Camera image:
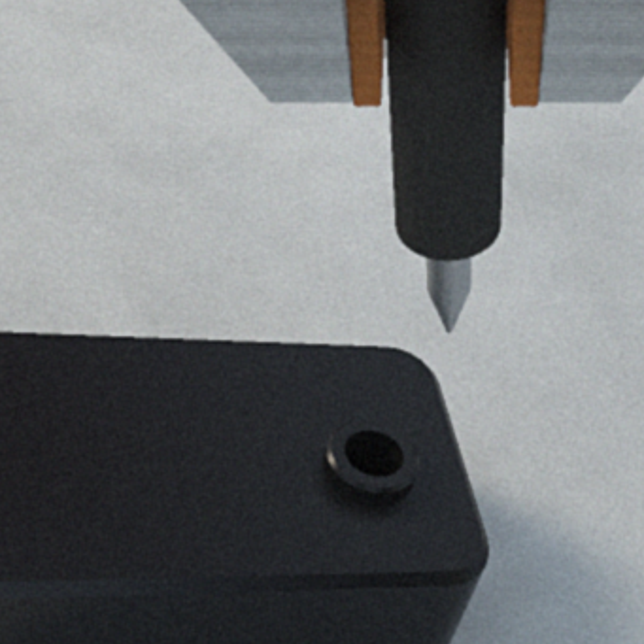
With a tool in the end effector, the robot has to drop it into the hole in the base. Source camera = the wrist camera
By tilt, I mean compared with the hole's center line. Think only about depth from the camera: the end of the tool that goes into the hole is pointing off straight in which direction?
Away from the camera

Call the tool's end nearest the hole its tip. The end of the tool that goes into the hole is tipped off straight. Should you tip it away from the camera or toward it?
toward

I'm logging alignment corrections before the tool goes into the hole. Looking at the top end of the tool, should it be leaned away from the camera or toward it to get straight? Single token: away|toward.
away

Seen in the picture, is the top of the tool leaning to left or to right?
left

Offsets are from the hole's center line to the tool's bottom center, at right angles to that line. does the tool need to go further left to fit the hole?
yes

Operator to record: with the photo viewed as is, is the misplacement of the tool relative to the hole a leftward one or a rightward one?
Rightward

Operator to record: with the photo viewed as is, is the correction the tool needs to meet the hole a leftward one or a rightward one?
Leftward

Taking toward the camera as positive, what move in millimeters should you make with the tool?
2.2 mm

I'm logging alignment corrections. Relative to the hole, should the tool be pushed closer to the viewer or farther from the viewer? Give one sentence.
It should be pushed closer to the viewer.

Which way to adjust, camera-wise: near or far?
Near.
